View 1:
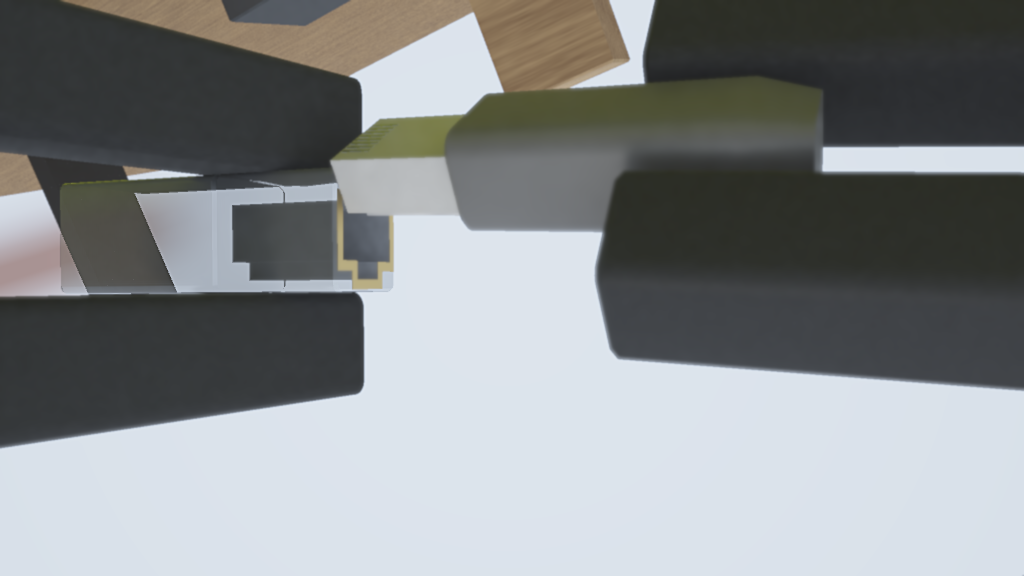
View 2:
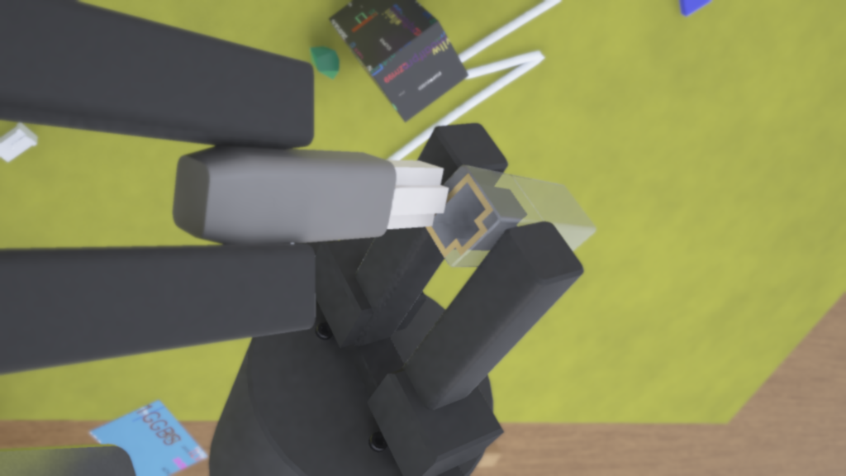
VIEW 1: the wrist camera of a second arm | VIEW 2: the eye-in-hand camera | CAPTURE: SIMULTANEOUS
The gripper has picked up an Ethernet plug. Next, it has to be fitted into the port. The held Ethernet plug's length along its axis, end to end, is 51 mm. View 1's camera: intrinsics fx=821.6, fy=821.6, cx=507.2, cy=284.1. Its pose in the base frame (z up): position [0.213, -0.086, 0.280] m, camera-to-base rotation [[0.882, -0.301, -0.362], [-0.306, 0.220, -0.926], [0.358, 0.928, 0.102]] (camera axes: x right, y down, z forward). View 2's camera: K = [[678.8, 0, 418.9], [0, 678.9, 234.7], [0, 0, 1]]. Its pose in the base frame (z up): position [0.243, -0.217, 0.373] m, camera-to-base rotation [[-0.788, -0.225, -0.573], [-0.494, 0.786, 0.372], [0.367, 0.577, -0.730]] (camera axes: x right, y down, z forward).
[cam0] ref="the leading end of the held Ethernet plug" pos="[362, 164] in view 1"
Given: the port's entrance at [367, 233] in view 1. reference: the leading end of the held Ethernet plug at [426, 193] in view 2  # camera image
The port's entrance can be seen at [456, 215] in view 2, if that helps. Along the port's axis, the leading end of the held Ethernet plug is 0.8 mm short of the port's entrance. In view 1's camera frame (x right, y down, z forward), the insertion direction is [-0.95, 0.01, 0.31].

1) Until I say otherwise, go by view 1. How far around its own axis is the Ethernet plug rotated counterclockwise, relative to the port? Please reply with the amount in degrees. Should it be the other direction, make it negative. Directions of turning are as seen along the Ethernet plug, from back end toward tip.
34
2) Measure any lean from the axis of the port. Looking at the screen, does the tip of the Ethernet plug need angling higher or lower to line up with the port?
Lower
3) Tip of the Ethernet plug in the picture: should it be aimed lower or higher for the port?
lower
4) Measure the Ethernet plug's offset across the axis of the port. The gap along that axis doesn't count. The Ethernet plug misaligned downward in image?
No
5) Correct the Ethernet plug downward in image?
Yes
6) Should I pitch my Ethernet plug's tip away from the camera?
No.
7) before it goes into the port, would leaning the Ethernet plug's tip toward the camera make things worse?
no
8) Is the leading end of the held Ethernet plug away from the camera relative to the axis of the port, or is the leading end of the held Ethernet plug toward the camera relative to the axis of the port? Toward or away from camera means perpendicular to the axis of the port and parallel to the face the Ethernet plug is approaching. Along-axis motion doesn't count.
toward
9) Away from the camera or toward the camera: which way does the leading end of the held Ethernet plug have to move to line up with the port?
away
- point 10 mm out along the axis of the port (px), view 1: [443, 230]
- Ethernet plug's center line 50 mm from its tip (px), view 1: [811, 152]
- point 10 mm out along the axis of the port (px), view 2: [423, 212]
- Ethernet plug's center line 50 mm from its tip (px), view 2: [194, 196]
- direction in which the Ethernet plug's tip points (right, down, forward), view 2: [0.68, -0.05, 0.74]
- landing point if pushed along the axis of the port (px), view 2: [428, 193]
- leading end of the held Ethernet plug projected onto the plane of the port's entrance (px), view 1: [356, 164]
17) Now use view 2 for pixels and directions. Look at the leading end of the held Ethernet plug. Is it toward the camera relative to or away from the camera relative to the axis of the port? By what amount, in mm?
away, 7.5 mm
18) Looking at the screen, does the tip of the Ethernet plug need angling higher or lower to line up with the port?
Lower
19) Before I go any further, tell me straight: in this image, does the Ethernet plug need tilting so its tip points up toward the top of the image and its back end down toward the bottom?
No
